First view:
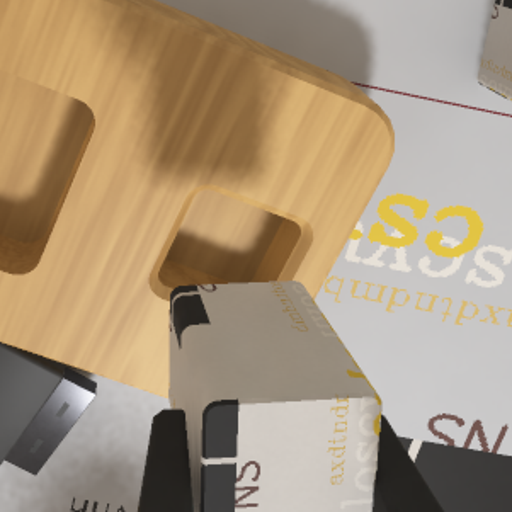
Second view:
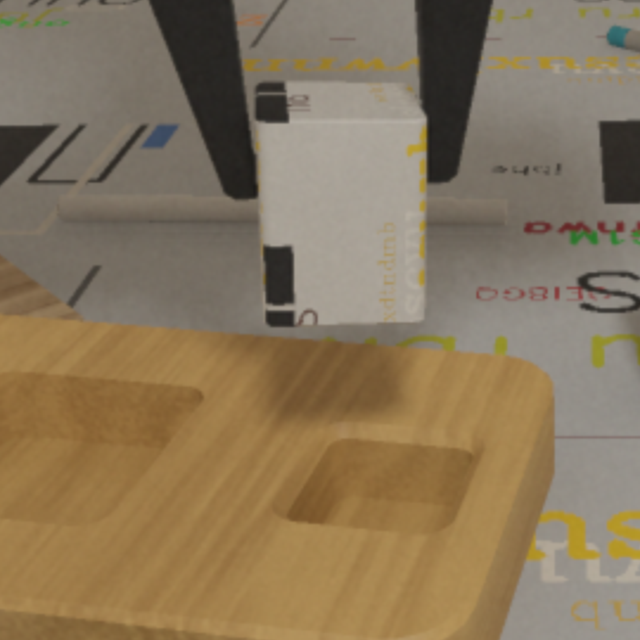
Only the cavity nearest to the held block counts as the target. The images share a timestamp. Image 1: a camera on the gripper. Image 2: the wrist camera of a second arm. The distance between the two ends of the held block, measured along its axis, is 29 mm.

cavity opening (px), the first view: [230, 259]
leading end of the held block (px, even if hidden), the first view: [235, 343]
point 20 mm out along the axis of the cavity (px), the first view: [246, 317]
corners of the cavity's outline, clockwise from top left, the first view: [200, 189], [308, 230], [258, 324], [154, 287]
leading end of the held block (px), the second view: [341, 297]
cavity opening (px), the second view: [382, 474]
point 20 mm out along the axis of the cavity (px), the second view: [371, 360]
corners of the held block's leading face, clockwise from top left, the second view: [265, 273], [407, 269], [423, 323], [266, 327]
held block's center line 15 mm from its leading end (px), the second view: [339, 196]
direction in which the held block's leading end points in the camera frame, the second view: [-0.05, 0.91, 0.40]
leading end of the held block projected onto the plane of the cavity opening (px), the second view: [358, 470]
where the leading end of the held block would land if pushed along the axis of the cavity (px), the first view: [213, 250]

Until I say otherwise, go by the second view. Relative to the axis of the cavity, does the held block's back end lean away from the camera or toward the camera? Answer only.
away

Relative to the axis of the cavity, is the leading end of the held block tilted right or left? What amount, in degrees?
4° left

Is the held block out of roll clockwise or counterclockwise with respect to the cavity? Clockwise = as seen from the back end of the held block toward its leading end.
counterclockwise

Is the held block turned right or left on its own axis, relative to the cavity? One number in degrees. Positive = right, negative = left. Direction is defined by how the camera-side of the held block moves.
+22

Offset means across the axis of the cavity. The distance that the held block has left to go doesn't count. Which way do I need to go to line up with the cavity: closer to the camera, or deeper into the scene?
Closer to the camera.

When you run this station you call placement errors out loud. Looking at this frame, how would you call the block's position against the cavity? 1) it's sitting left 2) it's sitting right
1

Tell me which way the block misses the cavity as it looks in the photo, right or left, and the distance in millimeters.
Left, 3.5 millimeters

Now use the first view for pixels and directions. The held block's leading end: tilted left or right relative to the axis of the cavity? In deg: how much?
6° left

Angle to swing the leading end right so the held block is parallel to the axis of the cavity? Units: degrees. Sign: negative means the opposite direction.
+6
